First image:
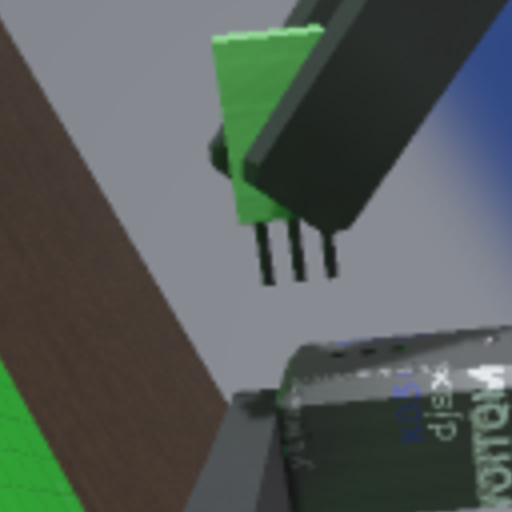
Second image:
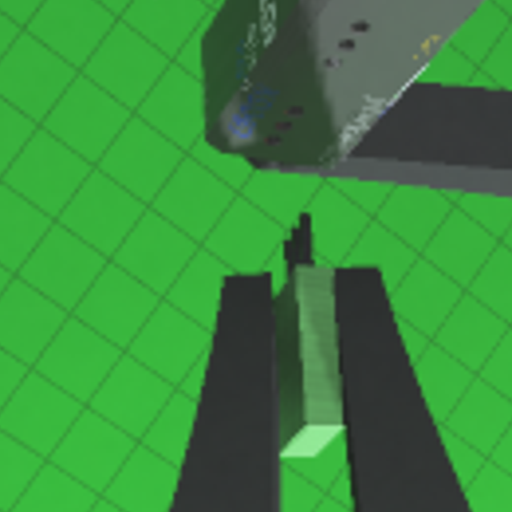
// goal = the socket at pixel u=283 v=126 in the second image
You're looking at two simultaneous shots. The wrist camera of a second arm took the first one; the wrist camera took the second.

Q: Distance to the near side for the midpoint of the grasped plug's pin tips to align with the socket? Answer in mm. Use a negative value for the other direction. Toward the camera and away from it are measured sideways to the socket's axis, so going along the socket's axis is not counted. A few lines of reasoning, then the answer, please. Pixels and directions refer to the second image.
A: The second image: tip at [296, 228], socket at [283, 126]
The first image: tip at [301, 281], socket at [367, 351]
Let g be the gap along the axis, d the offset away from the second image's camera, and s the offset to the right in the second image
s ≈ 0.8 mm
In the second image it looks 12.2 mm out along the axis: 0.87 g + 0.5 d = 12.2
In the first image it looks -6.3 mm across the axis (right is positive): -0.94 d + 0.34 s = -6.3
Solving: g = 10.0 mm, d = 7.0 mm
=> 7.0

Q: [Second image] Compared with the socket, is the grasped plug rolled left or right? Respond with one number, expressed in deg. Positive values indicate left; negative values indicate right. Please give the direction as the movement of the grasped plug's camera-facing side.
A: 7

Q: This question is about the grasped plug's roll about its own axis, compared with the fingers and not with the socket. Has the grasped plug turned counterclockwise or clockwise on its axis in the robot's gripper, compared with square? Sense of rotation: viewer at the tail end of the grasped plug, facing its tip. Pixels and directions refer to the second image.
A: clockwise

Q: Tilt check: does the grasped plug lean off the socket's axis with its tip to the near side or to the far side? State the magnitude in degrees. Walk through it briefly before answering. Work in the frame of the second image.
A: Tip at [296, 228]
20 mm back along its center line: [307, 385]
If it were straight, that would be at [307, 385]
The difference has a component of 0.0 px to the near side
At about 2.86 px/mm, that's 0.0 / 2.86 = 0.0 mm
Its tail end leans asin(0.0 / 20) = 0° that way
=> 0°

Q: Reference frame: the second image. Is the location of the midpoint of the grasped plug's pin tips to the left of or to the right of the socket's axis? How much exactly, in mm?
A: 0.8 mm right

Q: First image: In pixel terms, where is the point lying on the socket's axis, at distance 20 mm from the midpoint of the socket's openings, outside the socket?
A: [346, 181]

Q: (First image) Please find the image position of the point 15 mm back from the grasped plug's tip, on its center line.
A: [282, 146]

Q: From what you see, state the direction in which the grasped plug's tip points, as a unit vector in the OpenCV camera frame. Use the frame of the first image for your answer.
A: [0.09, 0.94, 0.34]

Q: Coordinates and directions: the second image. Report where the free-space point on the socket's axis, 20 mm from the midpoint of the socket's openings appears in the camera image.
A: [293, 281]

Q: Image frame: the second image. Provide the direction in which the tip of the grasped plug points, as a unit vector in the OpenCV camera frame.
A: [-0.06, -0.92, 0.38]

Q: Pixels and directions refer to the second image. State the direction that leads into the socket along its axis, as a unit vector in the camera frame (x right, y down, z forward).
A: [-0.06, -0.92, 0.38]

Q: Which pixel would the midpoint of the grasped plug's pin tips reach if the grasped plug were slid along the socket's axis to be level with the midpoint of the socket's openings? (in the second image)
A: [292, 154]

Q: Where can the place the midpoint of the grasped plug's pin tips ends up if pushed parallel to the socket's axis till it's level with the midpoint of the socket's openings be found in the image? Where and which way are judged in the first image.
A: [312, 366]

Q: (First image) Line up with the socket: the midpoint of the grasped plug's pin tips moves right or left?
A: right

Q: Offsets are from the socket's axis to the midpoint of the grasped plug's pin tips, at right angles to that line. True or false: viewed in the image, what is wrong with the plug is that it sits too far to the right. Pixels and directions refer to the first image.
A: False
